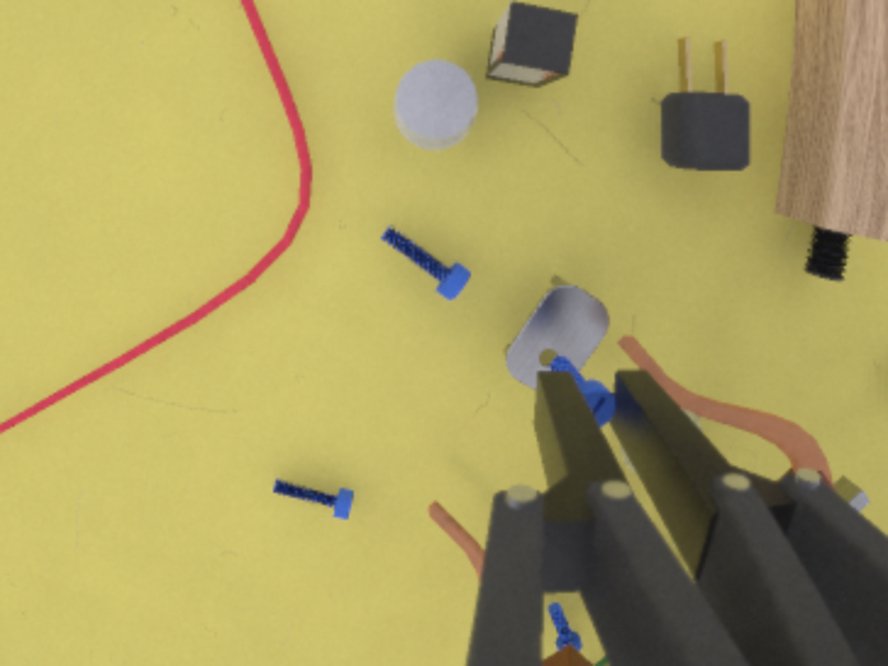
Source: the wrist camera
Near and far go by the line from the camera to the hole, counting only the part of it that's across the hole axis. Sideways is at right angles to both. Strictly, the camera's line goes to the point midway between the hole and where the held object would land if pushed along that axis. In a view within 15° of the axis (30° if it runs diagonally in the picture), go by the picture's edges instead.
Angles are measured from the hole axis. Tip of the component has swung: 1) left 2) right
1

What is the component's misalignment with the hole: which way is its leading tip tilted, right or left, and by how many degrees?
Left, 5 degrees

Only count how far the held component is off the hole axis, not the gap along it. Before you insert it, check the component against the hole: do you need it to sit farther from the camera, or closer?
Farther

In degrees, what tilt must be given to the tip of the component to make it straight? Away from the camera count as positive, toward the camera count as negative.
+3°

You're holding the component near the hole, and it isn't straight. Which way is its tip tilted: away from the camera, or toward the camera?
toward

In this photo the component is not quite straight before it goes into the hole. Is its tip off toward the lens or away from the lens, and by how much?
Toward the lens, 3°

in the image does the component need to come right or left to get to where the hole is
left

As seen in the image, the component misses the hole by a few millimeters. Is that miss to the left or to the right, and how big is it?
To the right, 2.1 mm
